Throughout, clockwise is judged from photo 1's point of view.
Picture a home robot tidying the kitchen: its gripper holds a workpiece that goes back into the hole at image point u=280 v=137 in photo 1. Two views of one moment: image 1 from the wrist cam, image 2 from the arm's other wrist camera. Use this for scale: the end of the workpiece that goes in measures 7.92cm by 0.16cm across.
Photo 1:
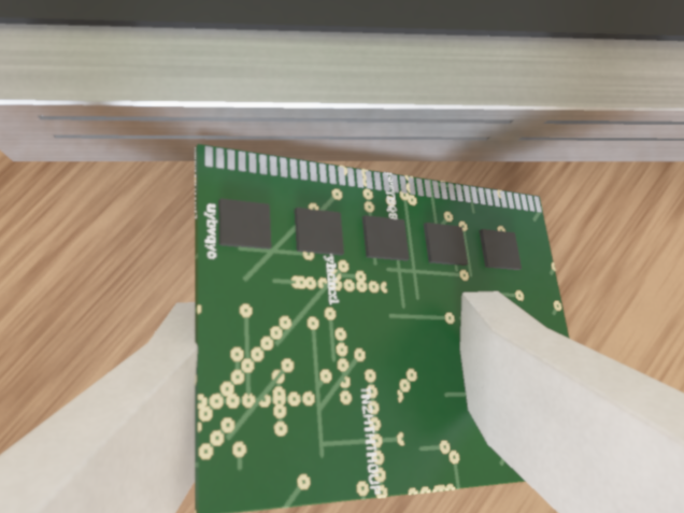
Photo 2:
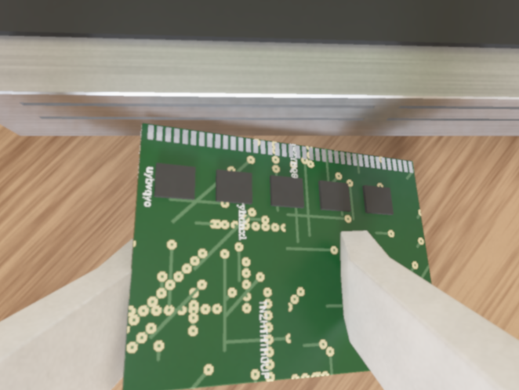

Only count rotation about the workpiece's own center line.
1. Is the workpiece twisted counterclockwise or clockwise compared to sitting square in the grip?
Clockwise
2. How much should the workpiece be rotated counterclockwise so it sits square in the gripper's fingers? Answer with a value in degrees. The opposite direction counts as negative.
25.2
